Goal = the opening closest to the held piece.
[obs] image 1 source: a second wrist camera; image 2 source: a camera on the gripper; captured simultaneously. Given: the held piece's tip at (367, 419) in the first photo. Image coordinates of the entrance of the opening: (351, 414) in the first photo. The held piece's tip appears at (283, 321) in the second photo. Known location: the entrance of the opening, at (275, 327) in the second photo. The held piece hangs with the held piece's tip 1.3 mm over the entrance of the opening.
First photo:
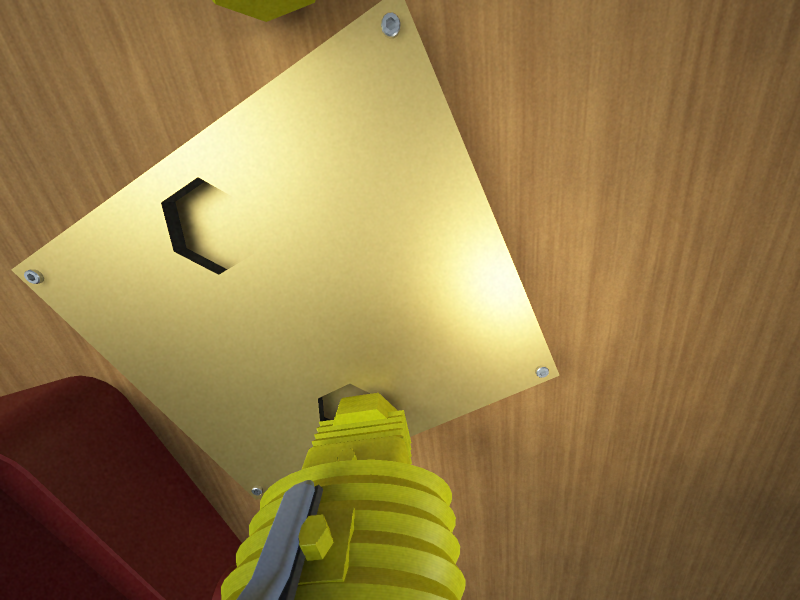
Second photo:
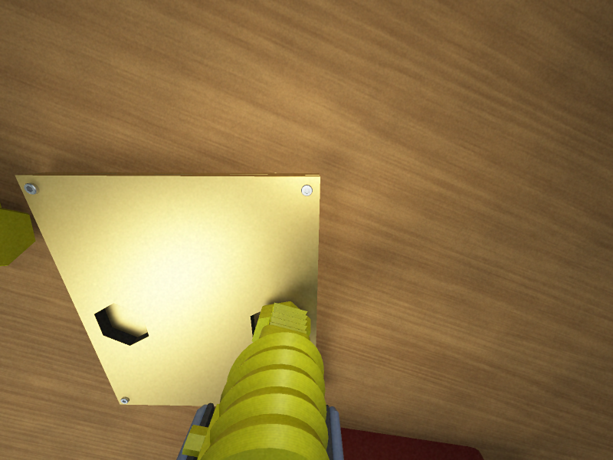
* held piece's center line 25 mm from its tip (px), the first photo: (358, 477)
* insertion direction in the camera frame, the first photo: [0.00, -0.36, 0.93]
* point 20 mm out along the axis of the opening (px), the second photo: (269, 360)
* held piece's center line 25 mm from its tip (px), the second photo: (276, 366)
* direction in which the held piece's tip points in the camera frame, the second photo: [0.01, -0.37, 0.93]
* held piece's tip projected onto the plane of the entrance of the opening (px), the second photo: (283, 319)
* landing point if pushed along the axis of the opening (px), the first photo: (368, 416)
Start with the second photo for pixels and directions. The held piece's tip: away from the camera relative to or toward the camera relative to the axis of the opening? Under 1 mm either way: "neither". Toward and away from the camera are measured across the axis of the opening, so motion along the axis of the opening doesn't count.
toward
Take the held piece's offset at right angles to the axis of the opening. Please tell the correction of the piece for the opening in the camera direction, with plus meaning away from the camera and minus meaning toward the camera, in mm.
+6 mm
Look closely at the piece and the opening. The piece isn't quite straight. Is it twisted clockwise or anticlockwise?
clockwise
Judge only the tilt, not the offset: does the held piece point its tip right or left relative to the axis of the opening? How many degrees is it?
left, 0.2 degrees
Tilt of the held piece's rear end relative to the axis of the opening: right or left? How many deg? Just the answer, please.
right, 0.2 degrees
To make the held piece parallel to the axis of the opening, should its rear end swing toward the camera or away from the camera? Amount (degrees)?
toward, 0.7 degrees
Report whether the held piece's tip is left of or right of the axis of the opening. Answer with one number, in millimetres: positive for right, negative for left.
+4
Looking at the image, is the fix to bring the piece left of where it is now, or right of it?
The fix is to bring it left.
